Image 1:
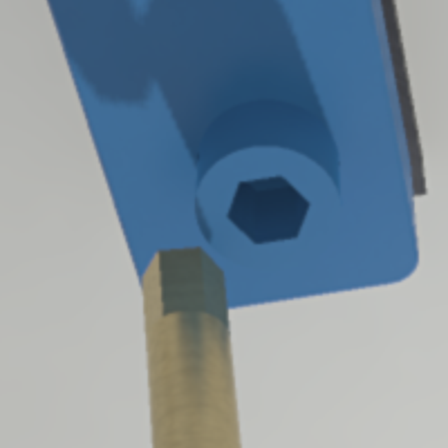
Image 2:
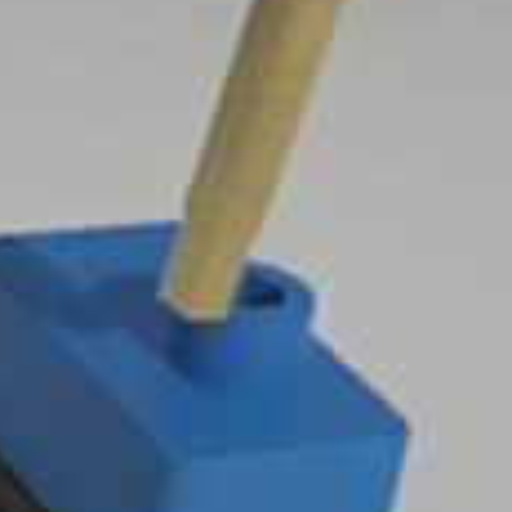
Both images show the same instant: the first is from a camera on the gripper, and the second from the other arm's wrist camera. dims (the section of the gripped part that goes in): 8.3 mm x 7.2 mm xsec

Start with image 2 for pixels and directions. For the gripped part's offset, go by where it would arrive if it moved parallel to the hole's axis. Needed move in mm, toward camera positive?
-9 mm
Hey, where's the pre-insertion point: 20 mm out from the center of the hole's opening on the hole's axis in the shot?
(284, 110)
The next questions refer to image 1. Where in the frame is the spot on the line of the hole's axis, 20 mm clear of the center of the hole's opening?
(267, 329)
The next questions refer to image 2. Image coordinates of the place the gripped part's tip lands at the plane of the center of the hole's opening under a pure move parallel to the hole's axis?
(189, 317)
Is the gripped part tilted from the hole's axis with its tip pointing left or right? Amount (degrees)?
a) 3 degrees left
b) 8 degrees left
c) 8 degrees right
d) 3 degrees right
b
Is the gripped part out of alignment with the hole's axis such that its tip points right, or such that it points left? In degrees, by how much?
Left, 8 degrees
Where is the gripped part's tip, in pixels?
(192, 301)
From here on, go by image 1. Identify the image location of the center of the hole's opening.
(268, 210)
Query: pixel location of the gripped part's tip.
(182, 271)
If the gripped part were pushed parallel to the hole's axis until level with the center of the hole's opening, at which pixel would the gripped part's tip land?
(183, 261)
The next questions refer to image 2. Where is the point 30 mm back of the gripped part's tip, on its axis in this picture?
(284, 40)
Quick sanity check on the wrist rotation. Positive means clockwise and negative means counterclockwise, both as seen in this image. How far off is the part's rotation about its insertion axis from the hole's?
8°
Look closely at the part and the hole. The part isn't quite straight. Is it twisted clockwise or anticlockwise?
clockwise
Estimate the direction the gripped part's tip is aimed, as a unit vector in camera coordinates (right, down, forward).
[-0.30, 0.70, 0.65]
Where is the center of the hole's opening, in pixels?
(249, 289)
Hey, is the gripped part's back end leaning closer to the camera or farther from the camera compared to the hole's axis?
Closer
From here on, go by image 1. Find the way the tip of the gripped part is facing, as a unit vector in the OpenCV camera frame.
[-0.16, -0.80, 0.59]
